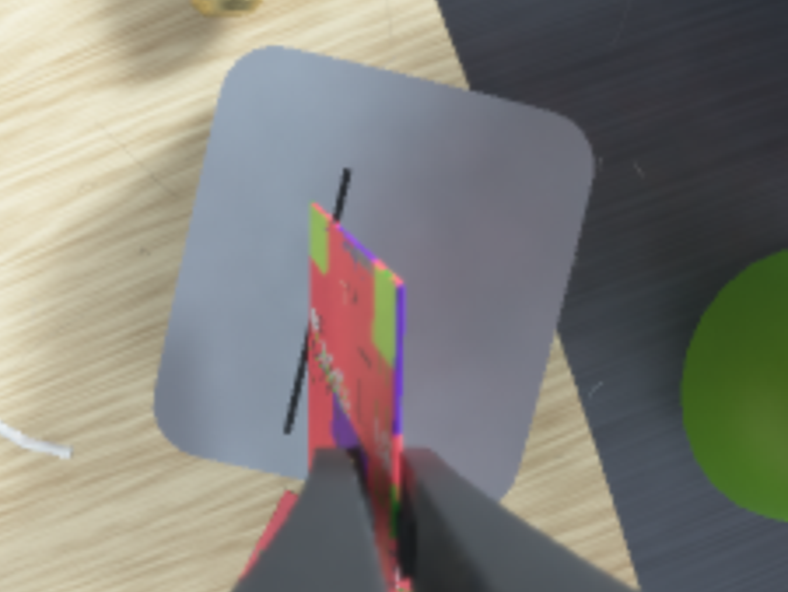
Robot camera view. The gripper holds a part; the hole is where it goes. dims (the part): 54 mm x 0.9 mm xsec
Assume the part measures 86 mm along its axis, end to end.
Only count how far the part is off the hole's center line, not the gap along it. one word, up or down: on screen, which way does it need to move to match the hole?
up
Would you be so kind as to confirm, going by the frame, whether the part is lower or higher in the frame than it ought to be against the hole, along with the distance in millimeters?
Lower, 6.5 mm
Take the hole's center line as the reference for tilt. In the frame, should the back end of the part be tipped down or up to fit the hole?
up
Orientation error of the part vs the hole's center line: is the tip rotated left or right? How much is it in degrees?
Left, 5 degrees
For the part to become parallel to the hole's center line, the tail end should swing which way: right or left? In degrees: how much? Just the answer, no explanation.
Left, 5 degrees
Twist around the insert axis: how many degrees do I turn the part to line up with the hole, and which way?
13°, clockwise
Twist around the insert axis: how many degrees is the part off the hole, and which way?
13°, counterclockwise
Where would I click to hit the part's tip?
(311, 347)
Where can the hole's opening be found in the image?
(317, 303)
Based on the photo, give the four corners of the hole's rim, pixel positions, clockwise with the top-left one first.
(343, 171), (351, 173), (291, 431), (283, 429)
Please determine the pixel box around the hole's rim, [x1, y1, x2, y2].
[283, 171, 351, 431]
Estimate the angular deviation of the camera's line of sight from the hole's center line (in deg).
6 degrees
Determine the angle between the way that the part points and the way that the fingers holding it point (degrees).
6 degrees
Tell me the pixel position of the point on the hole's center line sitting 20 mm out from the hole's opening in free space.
(320, 314)
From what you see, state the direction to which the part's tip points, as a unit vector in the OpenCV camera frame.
[-0.09, -0.26, 0.96]
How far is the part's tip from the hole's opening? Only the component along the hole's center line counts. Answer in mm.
Unclear when looking along the axis: probably 8 to 32 mm. A side view would settle it.
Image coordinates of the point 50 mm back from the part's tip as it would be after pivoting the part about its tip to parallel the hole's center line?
(321, 399)
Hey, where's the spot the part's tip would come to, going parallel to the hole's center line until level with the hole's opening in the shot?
(308, 335)
